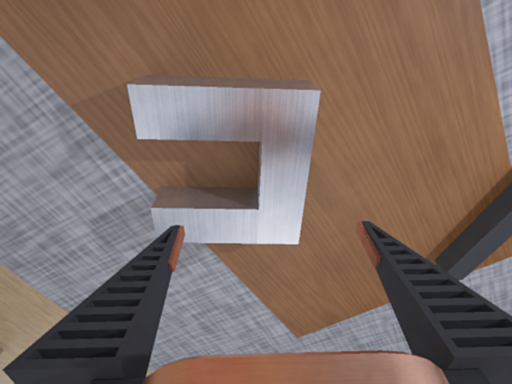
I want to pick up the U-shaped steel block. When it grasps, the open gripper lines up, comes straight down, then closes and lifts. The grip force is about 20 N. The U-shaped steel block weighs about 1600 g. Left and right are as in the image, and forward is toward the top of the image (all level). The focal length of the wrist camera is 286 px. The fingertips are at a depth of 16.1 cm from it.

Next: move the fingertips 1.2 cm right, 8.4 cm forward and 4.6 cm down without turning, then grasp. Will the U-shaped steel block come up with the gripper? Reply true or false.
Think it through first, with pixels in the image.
Open fingertips: (202, 55) and (378, 53)
Their height above the table: 1.1 cm
Way in: clear.
Between the pads: nothing. They close 0.9 cm to the side of it.
Answer: false

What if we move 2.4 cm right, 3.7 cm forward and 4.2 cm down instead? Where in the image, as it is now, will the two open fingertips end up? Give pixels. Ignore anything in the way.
(228, 139) and (383, 136)

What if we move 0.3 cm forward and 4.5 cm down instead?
(196, 185) and (336, 183)

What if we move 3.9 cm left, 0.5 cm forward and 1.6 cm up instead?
(99, 244) and (292, 239)
